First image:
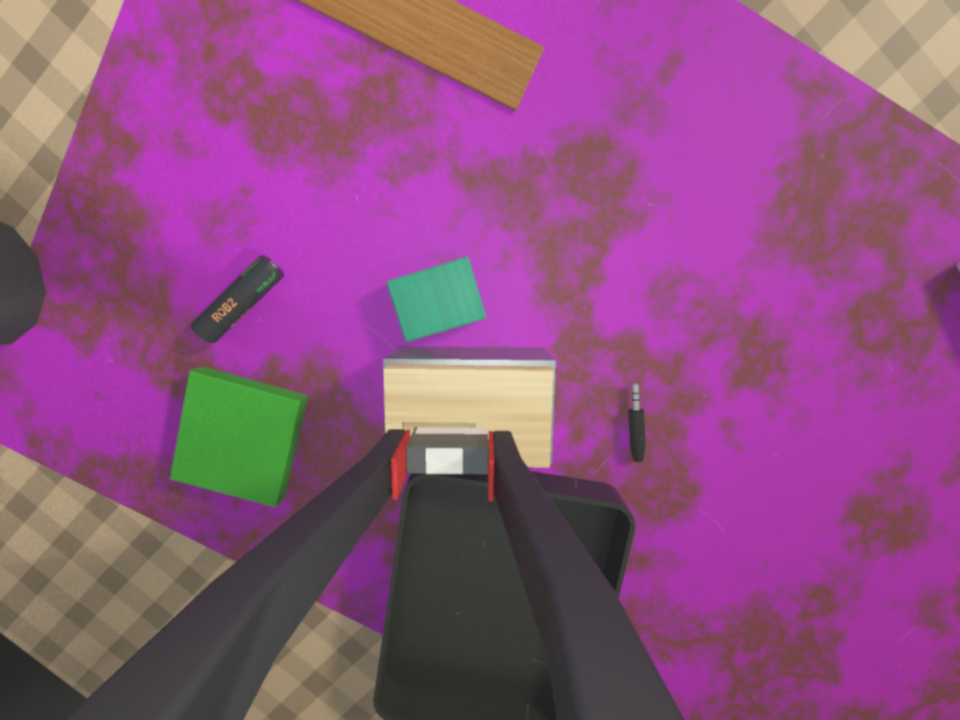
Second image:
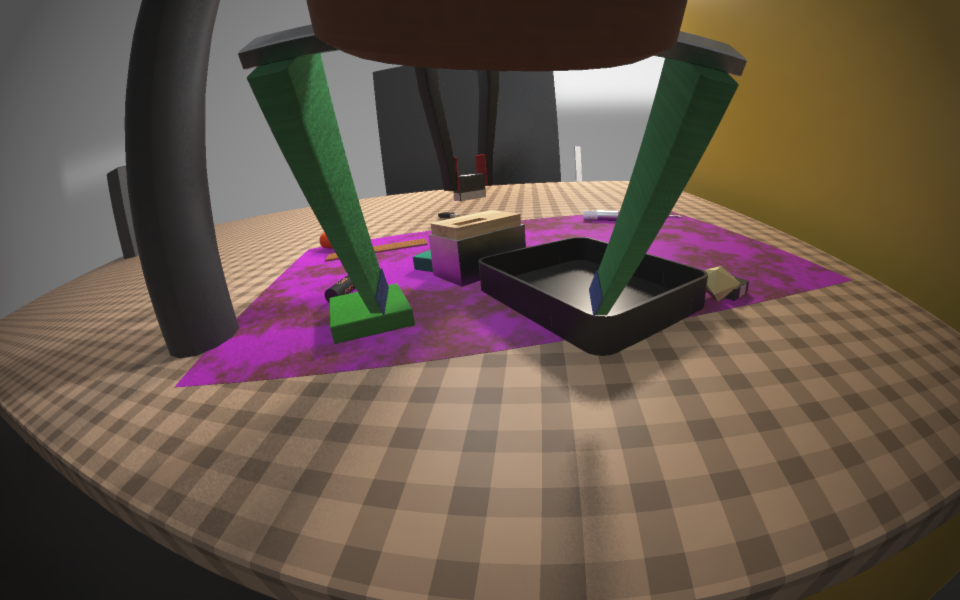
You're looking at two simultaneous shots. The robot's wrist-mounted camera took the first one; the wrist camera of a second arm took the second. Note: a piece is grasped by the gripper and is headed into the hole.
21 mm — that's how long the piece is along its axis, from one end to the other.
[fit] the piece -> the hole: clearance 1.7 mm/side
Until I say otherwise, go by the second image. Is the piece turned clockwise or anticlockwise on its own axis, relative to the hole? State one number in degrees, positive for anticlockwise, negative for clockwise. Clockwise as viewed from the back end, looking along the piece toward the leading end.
0
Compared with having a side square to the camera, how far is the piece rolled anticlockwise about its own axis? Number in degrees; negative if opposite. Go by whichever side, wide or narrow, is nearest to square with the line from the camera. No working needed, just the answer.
35
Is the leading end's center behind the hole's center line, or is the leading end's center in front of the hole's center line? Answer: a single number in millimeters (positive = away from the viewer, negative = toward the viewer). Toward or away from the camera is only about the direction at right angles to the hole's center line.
8.4
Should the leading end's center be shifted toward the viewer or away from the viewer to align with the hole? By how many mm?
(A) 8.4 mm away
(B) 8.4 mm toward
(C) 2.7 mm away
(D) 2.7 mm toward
B
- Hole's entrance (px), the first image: (439, 437)
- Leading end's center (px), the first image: (451, 439)
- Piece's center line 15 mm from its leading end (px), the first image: (448, 454)
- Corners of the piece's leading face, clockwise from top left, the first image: (414, 426), (487, 427), (487, 451), (415, 450)
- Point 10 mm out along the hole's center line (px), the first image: (436, 445)
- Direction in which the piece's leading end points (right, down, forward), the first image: [0.00, -0.18, 0.98]
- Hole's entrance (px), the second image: (469, 221)
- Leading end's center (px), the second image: (470, 199)
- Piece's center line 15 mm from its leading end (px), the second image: (469, 182)
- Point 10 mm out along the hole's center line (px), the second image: (468, 210)
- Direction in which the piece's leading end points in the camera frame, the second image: [0.07, 0.92, 0.38]
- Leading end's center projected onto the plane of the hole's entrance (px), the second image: (472, 219)
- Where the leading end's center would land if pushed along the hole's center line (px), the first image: (454, 424)
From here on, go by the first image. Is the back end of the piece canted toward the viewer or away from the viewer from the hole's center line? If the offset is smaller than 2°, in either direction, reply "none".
none
